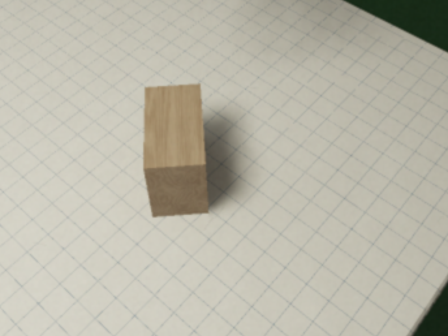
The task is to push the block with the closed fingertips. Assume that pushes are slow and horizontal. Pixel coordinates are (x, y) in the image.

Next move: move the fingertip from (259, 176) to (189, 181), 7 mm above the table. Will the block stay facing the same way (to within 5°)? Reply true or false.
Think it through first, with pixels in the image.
In the image, it goes mostly left.
The center of mass is at (176, 150). Projected to the push's height, it's at (178, 169).
The push's line passes below the center of mass.
Pushing left, below the center of mass, turns it clockwise.
Answer: false
